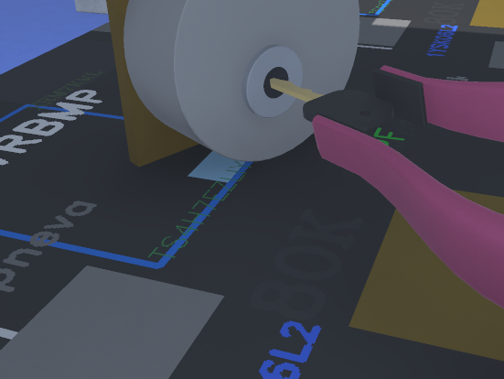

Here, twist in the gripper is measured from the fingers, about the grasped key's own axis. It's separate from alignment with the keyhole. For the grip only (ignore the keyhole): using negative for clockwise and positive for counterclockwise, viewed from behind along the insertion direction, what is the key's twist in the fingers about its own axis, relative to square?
-15°
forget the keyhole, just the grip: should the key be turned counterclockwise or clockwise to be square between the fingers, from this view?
counterclockwise
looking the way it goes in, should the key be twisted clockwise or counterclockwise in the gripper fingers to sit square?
counterclockwise
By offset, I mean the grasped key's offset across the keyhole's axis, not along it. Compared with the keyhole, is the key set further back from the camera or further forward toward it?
Further forward
